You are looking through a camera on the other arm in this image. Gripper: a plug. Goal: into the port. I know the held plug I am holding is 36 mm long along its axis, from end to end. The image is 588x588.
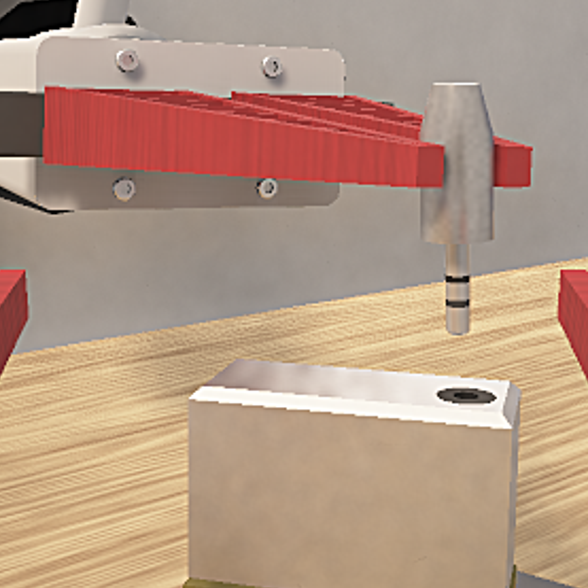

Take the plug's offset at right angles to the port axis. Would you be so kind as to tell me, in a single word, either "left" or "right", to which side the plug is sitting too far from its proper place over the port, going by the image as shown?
left
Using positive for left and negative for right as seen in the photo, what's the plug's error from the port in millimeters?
+1.4 mm
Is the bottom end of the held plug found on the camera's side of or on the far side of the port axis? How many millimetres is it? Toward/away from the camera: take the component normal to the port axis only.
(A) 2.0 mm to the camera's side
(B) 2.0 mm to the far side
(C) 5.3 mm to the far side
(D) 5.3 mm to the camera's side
B
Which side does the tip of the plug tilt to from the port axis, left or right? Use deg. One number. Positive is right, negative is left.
2
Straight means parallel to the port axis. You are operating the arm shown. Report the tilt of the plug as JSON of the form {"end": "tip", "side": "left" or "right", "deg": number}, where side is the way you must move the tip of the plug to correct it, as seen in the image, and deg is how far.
{"end": "tip", "side": "left", "deg": 2}
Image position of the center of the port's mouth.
(466, 396)
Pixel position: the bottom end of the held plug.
(458, 333)
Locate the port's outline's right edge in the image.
(479, 396)
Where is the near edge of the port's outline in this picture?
(466, 399)
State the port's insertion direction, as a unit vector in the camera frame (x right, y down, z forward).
[-0.02, 0.99, 0.12]
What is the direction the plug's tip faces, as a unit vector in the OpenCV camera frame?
[0.03, 0.99, 0.15]
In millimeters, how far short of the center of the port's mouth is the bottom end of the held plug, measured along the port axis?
8.7 mm
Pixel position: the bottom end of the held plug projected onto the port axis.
(468, 336)
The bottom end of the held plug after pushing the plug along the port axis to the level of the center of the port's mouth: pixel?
(456, 391)
